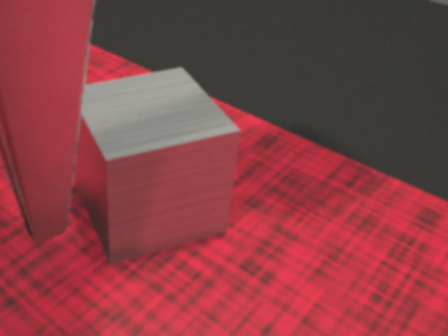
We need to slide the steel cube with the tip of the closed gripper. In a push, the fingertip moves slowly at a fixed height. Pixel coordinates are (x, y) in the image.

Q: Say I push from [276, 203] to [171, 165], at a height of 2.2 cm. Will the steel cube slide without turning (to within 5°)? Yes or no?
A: No
